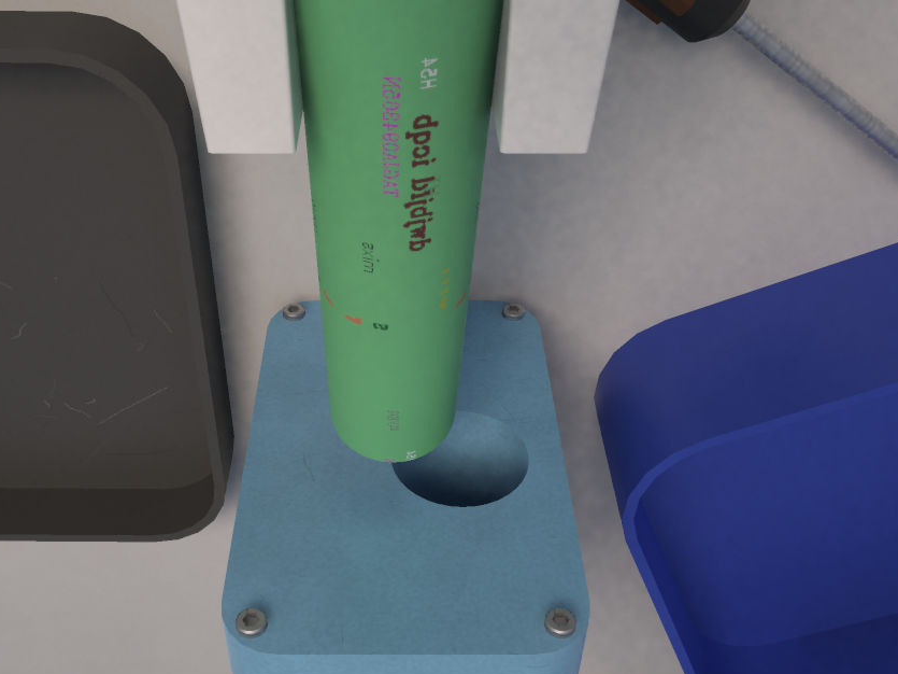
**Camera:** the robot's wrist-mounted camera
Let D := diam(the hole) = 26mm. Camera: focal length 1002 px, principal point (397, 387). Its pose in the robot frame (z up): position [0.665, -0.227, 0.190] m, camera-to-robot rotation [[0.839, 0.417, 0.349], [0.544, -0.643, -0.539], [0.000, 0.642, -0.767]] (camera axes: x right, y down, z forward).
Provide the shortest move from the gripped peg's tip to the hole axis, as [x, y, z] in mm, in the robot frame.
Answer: [10.5, 6.8, -0.6]

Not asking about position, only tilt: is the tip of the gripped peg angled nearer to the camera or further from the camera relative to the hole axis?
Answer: further

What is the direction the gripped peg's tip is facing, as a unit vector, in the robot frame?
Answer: [0.51, -0.80, -0.31]

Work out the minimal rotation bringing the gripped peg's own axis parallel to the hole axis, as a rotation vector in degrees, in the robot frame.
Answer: [-15, -10, 1]

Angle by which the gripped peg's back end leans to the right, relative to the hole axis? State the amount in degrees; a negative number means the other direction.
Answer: 1

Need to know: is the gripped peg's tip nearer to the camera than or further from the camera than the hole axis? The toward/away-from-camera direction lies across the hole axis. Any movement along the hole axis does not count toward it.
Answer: nearer

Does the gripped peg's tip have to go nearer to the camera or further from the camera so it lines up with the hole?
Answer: further
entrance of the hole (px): (459, 456)
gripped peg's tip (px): (392, 406)
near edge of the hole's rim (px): (460, 506)
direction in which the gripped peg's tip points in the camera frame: [-0.01, 0.53, 0.85]

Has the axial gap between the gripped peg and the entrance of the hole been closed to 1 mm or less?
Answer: no
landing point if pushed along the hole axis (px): (393, 458)
